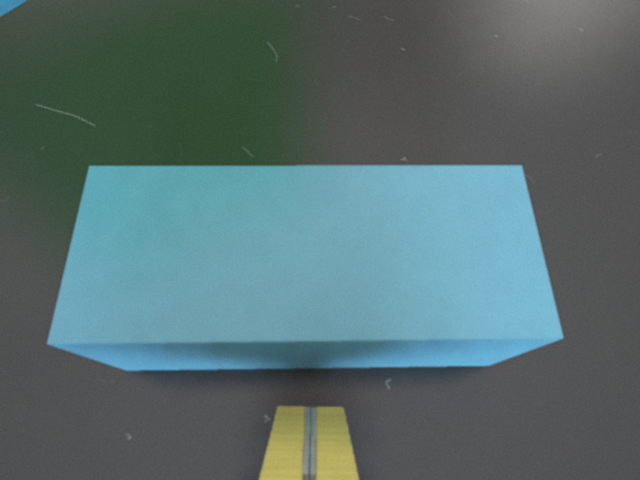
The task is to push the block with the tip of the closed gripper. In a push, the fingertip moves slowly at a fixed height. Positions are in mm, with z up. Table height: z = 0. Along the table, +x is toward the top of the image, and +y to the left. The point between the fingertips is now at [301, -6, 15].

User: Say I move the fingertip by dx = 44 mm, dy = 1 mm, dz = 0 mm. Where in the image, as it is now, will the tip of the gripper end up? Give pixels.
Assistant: [308, 280]

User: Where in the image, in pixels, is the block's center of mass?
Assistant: [308, 275]

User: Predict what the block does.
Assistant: It slides along with almost no turn.
